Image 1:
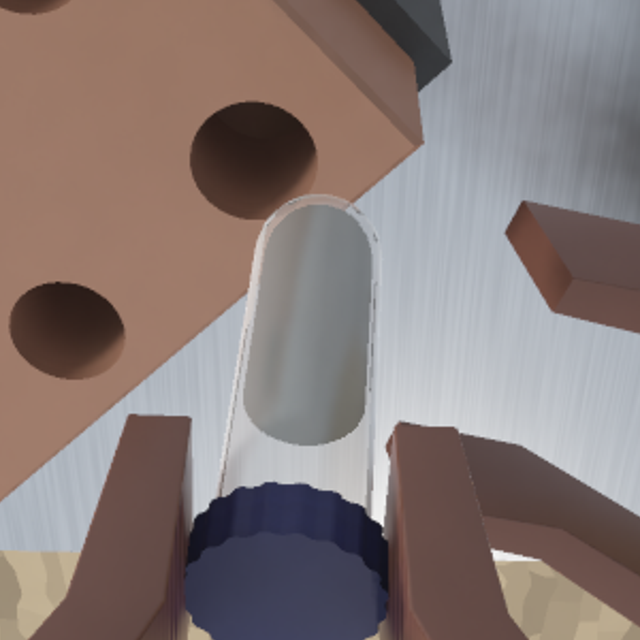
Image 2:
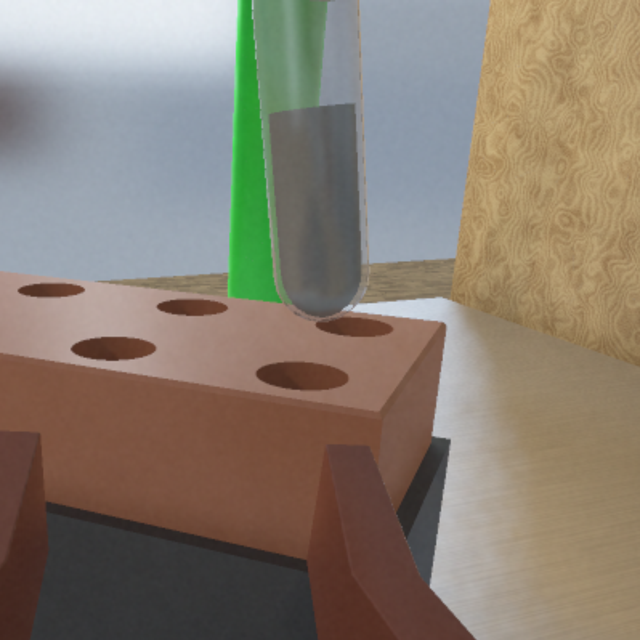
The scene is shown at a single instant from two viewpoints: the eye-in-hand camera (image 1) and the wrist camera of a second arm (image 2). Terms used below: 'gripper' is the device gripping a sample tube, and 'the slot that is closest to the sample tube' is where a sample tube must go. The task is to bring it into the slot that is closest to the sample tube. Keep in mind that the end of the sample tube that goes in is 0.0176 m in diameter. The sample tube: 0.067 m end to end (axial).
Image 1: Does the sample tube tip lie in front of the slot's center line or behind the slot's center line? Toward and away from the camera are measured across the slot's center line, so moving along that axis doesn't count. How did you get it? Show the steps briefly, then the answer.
Image 1: tip at (322, 222), slot at (253, 162)
Image 2: tip at (324, 319), slot at (302, 375)
Let g be the gap along the axis, d the offset away from image 1's camera, and s the offset to the right in image 1
s ≈ 10.6 mm
In image 1 it looks 7.0 mm out along the axis: 0.43 g + 0.9 d - 0.06 s = 7.0
In image 2 it looks 10.8 mm out along the axis: 0.95 g - 0.13 d - 0.27 s = 10.8
Solving: g = 14.6 mm, d = 1.5 mm
Final answer: Behind
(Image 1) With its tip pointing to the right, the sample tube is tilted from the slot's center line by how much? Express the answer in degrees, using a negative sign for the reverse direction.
2
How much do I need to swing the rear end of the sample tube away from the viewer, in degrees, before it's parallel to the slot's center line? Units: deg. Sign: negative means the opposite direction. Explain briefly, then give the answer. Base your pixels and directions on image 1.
If it were straight, the sample tube would be seen about 28° from end-on
It's seen about 35° from end-on
Its rear end leans 35 - 28 = 7° away from the viewer, so its tip points toward the viewer
Final answer: -7
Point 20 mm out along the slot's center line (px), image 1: (246, 226)
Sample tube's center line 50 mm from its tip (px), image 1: (296, 478)
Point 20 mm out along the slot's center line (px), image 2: (308, 279)
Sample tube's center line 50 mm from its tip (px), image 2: (306, 28)
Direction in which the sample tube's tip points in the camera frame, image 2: [0.12, 0.91, 0.39]
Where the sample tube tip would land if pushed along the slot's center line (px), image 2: (318, 392)
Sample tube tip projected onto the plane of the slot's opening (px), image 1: (323, 176)
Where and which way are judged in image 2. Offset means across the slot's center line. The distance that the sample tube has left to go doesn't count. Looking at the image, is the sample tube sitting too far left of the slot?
No
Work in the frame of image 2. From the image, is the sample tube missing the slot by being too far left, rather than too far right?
No
